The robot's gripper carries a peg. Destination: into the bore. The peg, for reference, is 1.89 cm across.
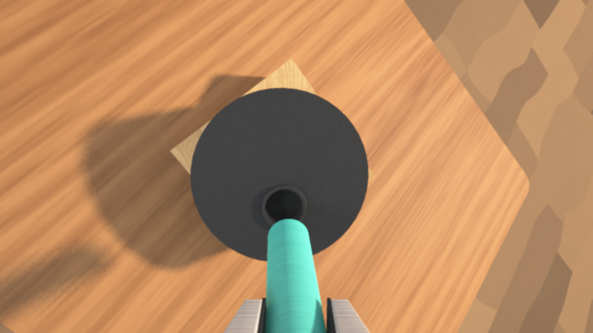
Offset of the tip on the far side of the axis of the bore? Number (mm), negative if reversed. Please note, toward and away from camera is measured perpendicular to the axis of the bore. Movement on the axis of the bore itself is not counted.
6.8
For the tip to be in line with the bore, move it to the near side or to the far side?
Near side
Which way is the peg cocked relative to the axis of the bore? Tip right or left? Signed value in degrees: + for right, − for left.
5
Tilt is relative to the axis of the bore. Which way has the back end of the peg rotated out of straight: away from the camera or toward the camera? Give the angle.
Away from the camera, 8°
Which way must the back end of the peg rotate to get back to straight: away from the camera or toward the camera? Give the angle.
Toward the camera, 8°
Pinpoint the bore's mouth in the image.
(284, 208)
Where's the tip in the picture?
(288, 236)
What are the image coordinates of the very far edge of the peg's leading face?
(292, 251)
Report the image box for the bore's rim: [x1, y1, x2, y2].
[265, 189, 303, 226]
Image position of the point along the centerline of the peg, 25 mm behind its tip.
(290, 267)
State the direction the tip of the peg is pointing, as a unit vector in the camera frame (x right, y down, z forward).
[-0.06, -0.32, 0.95]
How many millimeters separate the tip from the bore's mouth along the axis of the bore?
22.4 mm
